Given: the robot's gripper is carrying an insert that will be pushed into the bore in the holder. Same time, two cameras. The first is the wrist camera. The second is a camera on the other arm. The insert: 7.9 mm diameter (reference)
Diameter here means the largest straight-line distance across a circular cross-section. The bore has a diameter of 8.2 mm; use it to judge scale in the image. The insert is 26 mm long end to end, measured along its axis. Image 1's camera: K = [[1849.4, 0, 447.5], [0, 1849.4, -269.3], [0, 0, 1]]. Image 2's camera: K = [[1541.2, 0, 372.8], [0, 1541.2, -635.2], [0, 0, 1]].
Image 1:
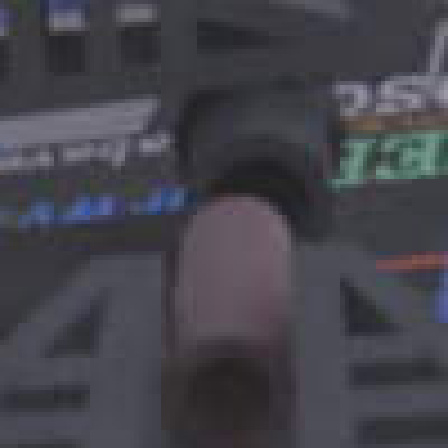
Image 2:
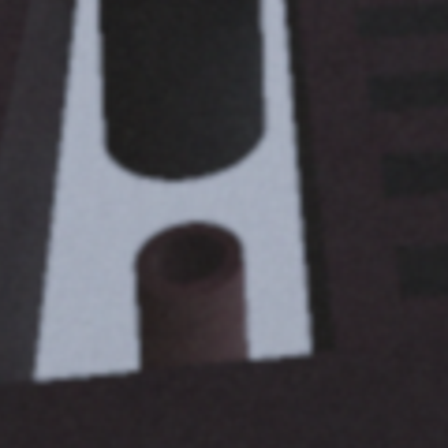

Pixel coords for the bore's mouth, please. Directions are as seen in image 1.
(258, 208)
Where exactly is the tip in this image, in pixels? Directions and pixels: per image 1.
(237, 249)
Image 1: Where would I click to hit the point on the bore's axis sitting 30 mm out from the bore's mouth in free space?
(257, 370)
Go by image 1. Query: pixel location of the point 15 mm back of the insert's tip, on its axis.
(232, 329)
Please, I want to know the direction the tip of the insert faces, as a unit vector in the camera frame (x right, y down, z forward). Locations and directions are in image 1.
[-0.09, -0.06, 0.99]
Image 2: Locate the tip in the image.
(189, 257)
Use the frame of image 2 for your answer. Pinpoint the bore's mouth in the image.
(185, 130)
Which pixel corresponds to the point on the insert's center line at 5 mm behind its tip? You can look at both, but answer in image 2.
(192, 322)
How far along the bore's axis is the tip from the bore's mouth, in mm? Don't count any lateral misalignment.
8.7 mm
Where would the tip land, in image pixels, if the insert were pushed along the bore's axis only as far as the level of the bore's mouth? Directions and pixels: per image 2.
(185, 143)
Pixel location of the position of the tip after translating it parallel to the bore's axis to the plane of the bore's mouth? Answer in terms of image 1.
(238, 209)
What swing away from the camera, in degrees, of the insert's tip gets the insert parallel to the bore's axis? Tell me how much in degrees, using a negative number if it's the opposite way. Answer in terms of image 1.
-1
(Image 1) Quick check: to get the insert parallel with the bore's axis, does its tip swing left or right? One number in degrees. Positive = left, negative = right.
0
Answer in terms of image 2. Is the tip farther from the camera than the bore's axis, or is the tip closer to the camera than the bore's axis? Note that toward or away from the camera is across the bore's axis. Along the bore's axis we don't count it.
closer
